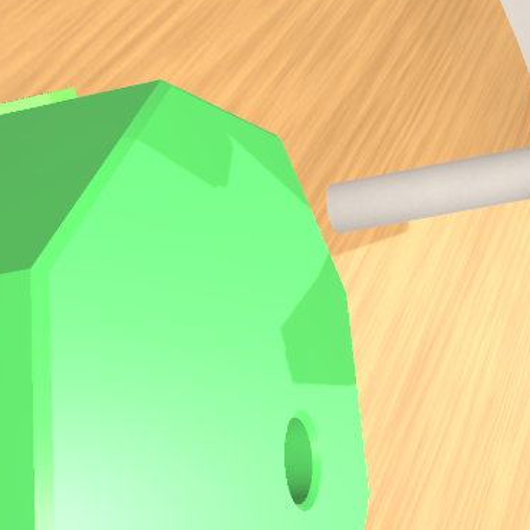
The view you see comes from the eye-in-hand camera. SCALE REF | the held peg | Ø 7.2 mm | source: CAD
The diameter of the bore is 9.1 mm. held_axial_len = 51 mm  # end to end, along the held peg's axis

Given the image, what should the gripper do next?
Shift the held peg 29.8 mm toward the bottom of the picture and 21.8 mm to the near side. Then guide it straight in.
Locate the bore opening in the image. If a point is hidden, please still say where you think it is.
(303, 459)
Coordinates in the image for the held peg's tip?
(335, 208)
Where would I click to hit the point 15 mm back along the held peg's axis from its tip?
(435, 190)
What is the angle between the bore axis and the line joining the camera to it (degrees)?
68
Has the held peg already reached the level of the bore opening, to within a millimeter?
yes
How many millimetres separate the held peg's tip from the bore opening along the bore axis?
0.2 mm
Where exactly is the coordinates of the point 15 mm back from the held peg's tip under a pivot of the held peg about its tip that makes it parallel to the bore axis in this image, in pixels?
(435, 189)
